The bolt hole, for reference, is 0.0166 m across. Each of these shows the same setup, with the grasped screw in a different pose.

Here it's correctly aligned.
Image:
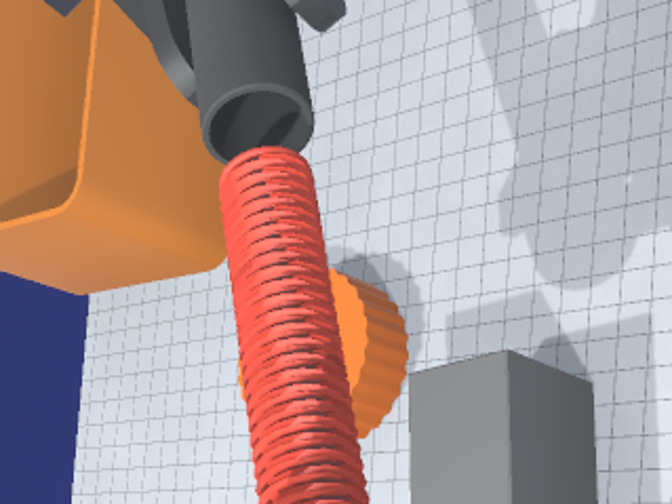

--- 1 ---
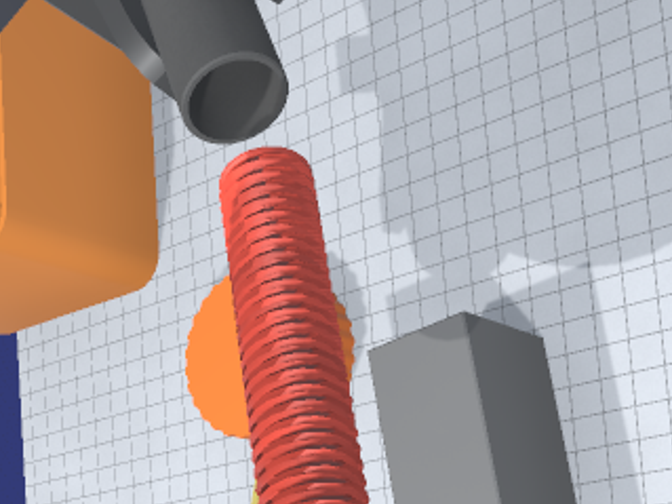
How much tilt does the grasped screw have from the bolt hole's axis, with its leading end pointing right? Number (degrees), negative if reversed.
+9.4
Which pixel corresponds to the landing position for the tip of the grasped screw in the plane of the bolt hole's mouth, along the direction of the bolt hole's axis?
(235, 101)

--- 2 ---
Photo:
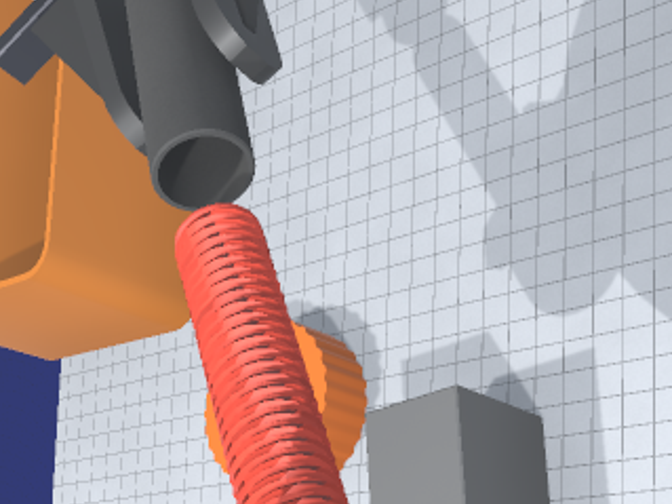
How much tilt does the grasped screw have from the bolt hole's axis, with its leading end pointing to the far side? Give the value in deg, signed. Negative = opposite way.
+5.0
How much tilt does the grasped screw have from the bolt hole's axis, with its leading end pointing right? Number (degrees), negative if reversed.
-3.6
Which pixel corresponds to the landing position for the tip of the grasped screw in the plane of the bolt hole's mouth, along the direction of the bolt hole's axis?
(204, 164)

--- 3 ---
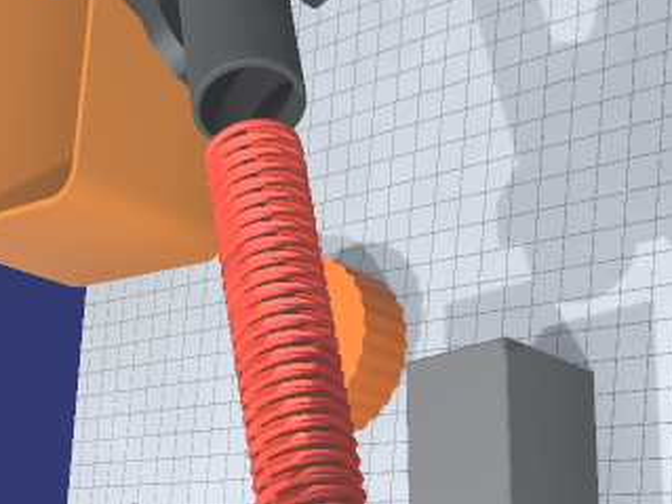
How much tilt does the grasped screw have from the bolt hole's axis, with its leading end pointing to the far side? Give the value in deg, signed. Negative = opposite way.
-5.5
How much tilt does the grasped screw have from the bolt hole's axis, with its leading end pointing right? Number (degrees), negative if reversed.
-0.9
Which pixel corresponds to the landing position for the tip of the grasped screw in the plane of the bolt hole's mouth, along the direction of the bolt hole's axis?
(245, 96)

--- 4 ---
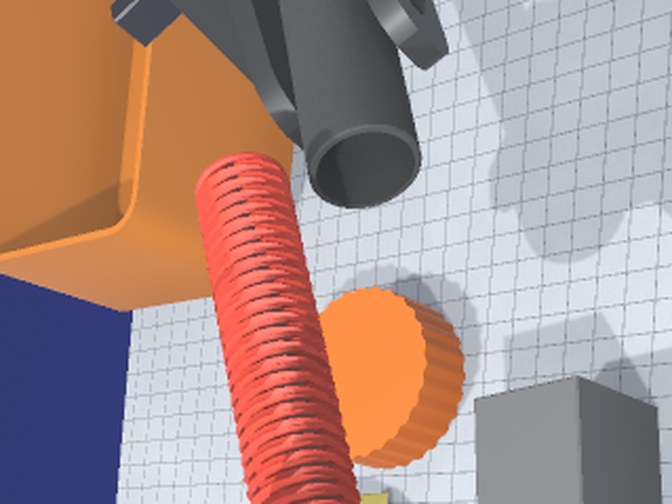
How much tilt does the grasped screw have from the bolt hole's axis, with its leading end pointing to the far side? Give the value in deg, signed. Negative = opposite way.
+0.2
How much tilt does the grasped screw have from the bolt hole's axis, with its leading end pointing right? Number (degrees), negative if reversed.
-2.7
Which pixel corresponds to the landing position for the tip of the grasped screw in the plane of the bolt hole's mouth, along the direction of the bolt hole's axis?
(239, 172)

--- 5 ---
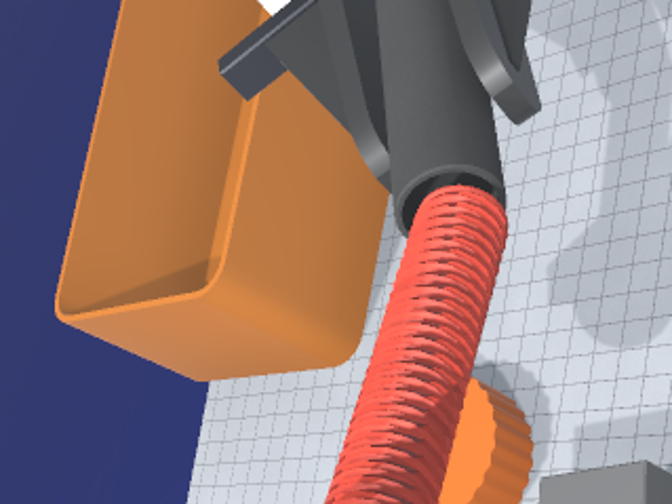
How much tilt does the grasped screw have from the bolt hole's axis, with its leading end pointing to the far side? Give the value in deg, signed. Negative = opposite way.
+4.6
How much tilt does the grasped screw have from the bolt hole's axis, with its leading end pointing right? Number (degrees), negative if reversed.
+15.5
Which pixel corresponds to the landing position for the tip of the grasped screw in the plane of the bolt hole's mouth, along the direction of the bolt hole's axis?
(460, 204)
